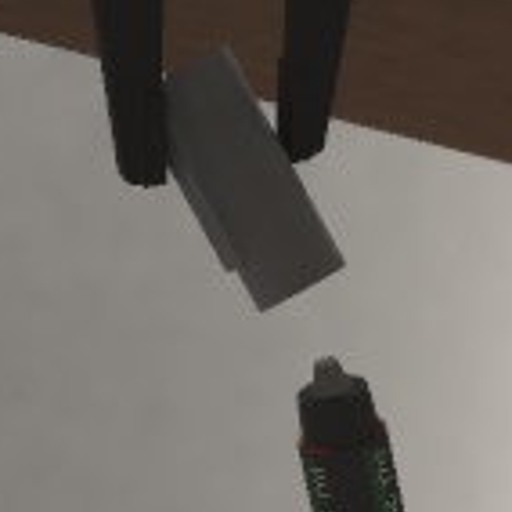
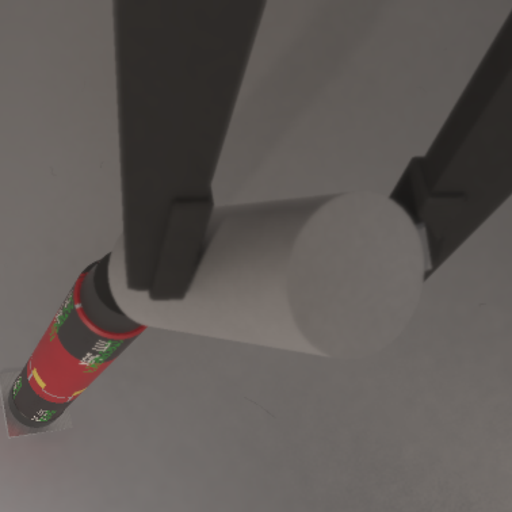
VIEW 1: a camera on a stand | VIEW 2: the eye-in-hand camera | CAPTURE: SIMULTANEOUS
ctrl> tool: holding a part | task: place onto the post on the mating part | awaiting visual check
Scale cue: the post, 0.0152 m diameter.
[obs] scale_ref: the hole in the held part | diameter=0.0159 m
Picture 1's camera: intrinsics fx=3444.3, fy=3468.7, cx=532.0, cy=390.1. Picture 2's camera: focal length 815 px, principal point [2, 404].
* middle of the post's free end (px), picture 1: [325, 361]
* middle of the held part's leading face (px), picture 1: [303, 289]
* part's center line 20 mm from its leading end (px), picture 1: [251, 195]
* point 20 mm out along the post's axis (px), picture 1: [304, 262]
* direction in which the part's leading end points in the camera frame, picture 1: [0.48, 0.87, 0.09]
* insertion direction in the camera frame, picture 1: [0.18, 0.91, 0.37]
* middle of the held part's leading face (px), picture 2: [159, 270]
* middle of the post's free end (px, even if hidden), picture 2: [137, 270]
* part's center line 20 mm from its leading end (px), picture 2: [226, 272]
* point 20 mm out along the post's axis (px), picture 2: [172, 225]
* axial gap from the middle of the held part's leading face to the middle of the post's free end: 13.2 mm
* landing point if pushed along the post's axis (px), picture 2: [136, 296]
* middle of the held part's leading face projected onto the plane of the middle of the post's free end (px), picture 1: [317, 353]

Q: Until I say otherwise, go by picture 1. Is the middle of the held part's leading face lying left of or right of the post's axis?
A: left

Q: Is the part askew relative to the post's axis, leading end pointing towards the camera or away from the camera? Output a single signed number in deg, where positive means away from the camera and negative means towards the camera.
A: -18

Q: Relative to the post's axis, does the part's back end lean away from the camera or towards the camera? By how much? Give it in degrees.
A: 18° away

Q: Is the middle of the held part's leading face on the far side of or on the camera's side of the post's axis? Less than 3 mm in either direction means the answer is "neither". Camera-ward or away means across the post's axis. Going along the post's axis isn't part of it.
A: far side

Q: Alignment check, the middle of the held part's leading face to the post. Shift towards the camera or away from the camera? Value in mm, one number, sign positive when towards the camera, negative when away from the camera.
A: 4.9
